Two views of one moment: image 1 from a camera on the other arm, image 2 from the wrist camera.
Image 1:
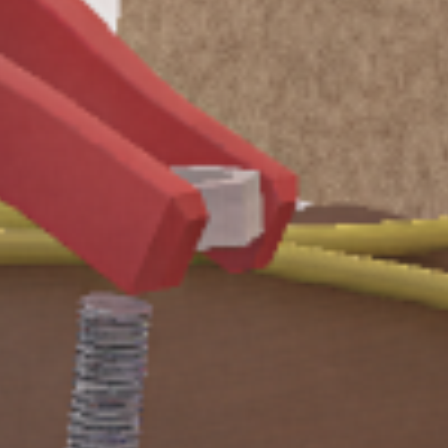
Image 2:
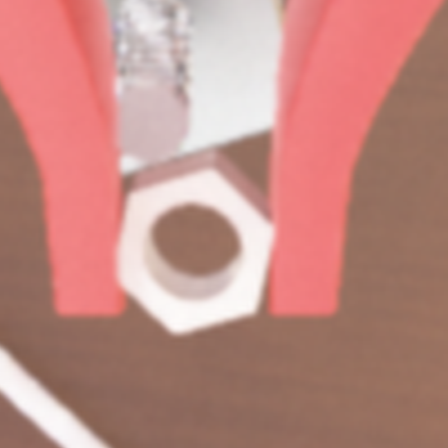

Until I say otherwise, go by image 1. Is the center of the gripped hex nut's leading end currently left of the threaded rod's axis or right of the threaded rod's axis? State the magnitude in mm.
Right, 8.0 mm
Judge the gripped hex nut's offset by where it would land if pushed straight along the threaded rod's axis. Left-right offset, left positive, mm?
-8.0 mm
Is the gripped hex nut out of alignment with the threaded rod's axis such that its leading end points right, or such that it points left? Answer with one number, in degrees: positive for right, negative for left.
9
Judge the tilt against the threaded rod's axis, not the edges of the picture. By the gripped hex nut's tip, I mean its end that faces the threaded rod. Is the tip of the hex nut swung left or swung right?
It's swung right.
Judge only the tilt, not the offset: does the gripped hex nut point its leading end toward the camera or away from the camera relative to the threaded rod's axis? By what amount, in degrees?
Toward, 1°
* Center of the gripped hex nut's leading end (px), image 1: [196, 239]
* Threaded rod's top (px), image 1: [115, 302]
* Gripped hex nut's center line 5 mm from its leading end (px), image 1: [193, 193]
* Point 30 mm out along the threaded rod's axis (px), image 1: [139, 28]
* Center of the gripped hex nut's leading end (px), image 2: [198, 229]
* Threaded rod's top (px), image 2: [147, 123]
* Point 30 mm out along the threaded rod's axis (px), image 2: [139, 275]
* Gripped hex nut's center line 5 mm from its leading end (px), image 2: [194, 246]
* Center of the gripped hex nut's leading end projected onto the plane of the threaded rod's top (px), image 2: [198, 192]
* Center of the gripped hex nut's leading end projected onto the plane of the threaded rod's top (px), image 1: [189, 311]
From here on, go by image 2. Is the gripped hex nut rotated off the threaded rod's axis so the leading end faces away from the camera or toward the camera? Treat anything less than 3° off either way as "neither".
Away
